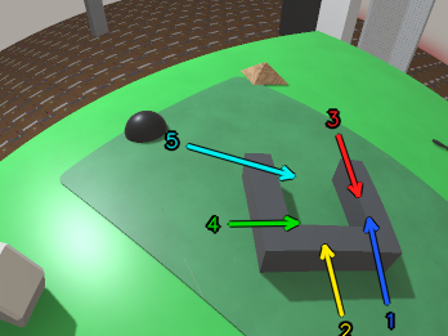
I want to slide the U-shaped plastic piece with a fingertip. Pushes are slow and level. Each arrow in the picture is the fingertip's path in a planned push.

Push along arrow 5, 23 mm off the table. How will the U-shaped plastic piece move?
It slides, and turns clockwise by about 15° (seen from above).
